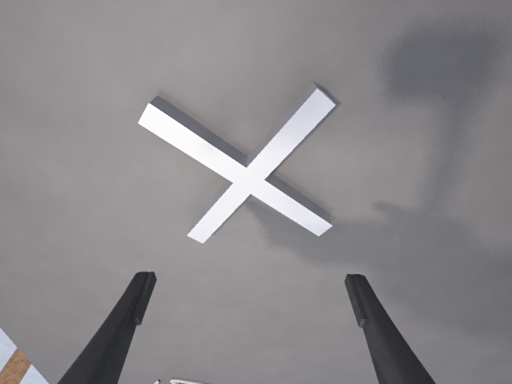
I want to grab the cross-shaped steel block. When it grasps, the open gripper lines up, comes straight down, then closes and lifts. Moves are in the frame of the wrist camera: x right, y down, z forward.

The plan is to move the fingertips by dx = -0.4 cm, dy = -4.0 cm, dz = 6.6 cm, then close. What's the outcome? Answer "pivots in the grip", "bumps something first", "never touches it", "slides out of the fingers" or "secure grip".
never touches it

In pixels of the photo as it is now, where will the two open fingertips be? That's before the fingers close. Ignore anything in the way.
(186, 188) and (308, 190)

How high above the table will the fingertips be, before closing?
2.4 cm

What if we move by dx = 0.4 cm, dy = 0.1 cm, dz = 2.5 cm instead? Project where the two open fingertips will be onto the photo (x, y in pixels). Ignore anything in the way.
(180, 261) and (336, 263)

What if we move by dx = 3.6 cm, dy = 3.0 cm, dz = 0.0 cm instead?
(234, 340) and (422, 342)

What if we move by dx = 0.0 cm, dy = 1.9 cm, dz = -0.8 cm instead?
(149, 325) and (351, 327)

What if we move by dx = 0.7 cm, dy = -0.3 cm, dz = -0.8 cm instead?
(165, 274) and (368, 277)
